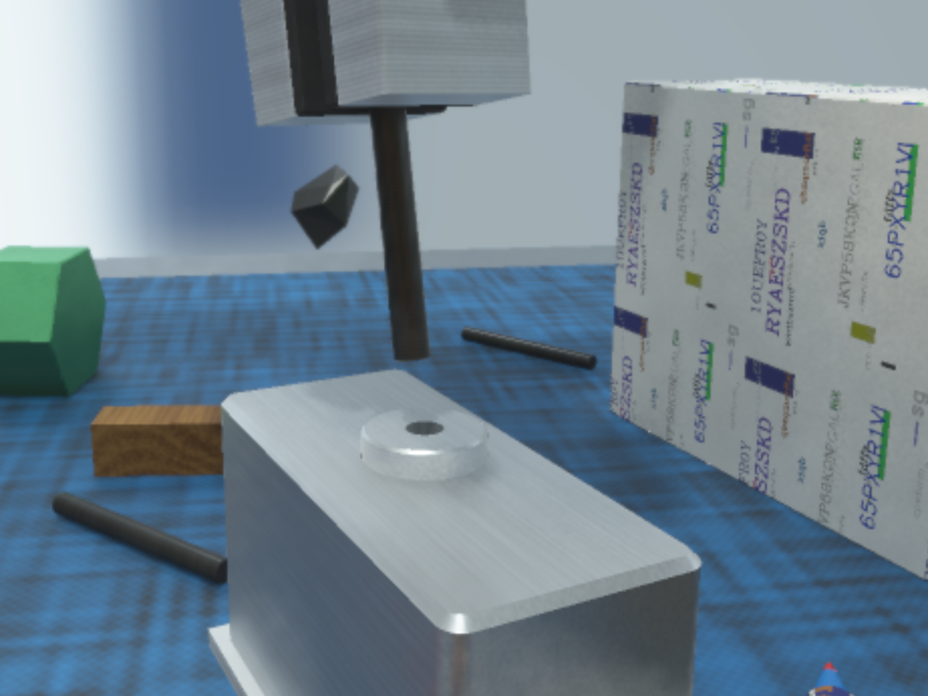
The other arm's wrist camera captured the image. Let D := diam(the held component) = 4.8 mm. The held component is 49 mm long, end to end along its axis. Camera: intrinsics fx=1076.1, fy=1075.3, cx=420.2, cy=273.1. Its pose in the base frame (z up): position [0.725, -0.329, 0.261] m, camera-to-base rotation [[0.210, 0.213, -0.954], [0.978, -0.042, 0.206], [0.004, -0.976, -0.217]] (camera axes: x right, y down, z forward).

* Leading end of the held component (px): (412, 359)
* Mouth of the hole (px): (424, 428)
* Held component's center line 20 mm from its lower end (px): (397, 205)
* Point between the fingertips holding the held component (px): (391, 110)
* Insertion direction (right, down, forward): [0.00, 0.98, 0.22]
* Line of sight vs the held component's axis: 83°
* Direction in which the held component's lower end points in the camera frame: [0.10, 0.99, 0.05]
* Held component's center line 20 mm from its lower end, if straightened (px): (412, 206)
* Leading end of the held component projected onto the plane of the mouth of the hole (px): (412, 427)

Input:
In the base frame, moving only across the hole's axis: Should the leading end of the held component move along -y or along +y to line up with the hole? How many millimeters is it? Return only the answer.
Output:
1.5 mm +y

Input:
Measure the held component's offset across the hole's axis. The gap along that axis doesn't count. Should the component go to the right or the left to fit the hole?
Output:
It should go to the right.

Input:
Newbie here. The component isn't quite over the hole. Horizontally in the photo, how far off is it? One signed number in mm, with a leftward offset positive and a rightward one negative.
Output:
+1.6 mm

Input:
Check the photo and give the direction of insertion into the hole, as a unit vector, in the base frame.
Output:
[0.00, 0.00, -1.00]

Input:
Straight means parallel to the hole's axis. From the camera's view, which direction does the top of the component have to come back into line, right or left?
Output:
Right

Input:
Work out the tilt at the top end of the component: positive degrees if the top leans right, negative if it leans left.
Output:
-6°

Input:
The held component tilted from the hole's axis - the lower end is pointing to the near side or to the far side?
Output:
Near side

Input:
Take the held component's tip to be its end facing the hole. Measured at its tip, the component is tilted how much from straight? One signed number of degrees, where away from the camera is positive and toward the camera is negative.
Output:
-10°

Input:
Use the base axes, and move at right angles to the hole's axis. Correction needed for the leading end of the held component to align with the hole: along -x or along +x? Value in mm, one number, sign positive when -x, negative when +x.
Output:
-0.7

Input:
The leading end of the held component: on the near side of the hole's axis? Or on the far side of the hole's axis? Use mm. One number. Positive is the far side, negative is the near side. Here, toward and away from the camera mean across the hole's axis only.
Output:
0.3
